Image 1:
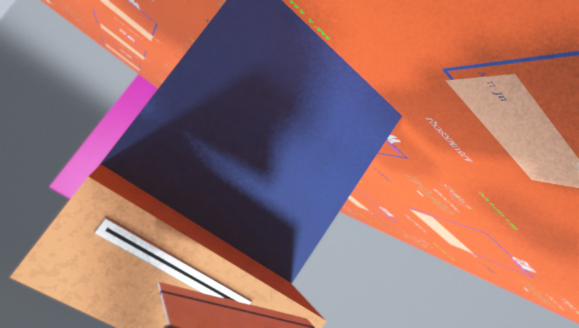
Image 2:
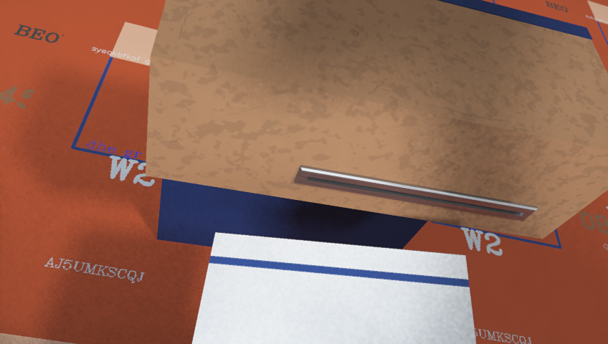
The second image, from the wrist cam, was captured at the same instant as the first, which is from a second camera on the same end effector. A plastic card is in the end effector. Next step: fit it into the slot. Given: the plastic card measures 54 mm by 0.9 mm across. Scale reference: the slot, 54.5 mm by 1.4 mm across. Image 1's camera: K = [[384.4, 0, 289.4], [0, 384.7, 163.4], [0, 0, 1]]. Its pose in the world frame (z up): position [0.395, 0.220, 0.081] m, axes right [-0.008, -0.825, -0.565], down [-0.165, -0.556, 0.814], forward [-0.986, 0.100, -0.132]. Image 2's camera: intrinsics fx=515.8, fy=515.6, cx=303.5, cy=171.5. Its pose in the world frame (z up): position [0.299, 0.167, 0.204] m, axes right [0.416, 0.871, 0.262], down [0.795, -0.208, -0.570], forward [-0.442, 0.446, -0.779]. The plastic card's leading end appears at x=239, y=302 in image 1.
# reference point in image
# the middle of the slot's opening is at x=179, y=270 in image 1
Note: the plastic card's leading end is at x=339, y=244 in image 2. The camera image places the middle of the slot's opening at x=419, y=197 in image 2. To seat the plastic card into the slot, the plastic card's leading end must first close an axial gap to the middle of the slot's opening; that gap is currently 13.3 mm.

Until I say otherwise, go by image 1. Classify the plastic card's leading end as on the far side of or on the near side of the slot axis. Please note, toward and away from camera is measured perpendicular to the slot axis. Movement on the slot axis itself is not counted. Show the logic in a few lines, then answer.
Image 1: tip at x=239, y=302, slot at x=179, y=270
Image 2: tip at x=339, y=244, slot at x=419, y=197
Let g be the gap along the axis, d the offset away from image 1's camera, and s the offset to the right in image 1
s ≈ 13.5 mm
In image 1 it looks 15.7 mm out along the axis: 0.36 g + 0.92 d - 0.12 s = 15.7
In image 2 it looks 7.8 mm out along the axis: 0.84 g - 0.49 d + 0.24 s = 7.8
Solving: g = 13.4 mm, d = 13.6 mm
Answer: Far side
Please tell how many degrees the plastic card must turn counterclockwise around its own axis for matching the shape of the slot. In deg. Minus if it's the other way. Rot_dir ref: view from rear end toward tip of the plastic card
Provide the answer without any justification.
-13
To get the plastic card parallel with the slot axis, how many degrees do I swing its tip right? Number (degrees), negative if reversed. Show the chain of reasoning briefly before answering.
Tip at x=239, y=302
10 mm back along its center line: x=248, y=317
If it were straight, that would be at x=246, y=317
The difference has a component of 1.5 px right
At about 3.45 px/mm, that's 1.5 / 3.45 = 0.4 mm
Its rear end leans asin(0.4 / 10) = 2° that way, so its tip points left
Answer: 2
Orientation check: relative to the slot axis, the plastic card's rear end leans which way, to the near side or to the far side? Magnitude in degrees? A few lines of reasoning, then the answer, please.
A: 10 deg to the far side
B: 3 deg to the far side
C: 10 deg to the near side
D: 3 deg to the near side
If it were straight, the plastic card would be seen about 29° from end-on
It's seen about 32° from end-on
Its rear end leans 32 - 29 = 3° to the far side, so its tip points to the near side
Answer: B
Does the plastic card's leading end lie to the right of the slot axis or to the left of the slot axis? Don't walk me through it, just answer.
Right
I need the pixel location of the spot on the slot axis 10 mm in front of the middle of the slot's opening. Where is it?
x=182, y=281
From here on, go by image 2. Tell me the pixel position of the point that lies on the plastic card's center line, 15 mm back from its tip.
x=337, y=310
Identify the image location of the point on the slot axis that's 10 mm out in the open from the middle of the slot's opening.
x=425, y=234
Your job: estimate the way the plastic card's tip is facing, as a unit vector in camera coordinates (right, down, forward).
[0.08, -0.80, 0.60]
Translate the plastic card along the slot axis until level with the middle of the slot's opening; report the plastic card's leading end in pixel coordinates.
x=338, y=193
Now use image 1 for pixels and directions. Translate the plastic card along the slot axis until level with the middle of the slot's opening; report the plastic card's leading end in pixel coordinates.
x=230, y=286
